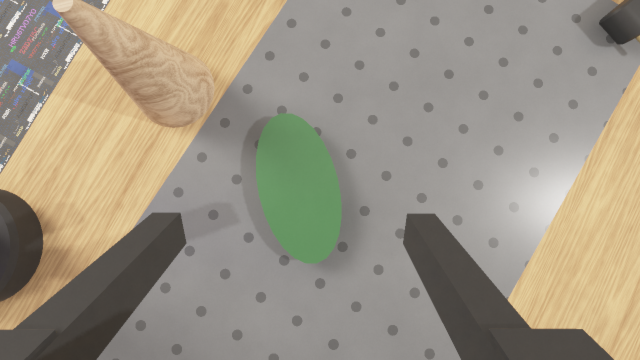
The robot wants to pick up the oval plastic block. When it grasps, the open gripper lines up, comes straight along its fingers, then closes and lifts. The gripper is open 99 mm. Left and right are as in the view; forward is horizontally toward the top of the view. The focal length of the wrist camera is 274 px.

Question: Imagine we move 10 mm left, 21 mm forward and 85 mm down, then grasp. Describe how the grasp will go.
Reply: It's held firmly, and lifts cleanly.
